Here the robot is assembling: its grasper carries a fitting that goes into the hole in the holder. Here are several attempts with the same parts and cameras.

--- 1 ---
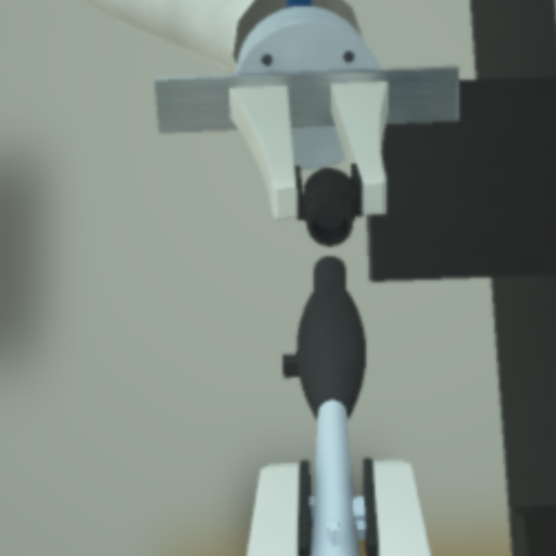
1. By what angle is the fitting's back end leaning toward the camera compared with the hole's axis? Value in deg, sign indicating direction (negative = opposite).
-15
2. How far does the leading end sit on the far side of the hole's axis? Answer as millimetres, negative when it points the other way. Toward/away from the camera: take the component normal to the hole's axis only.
5.7
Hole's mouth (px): (329, 225)

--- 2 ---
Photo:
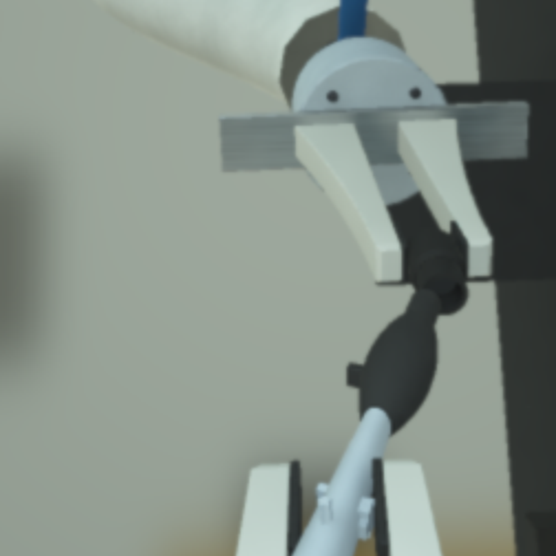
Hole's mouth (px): (444, 294)
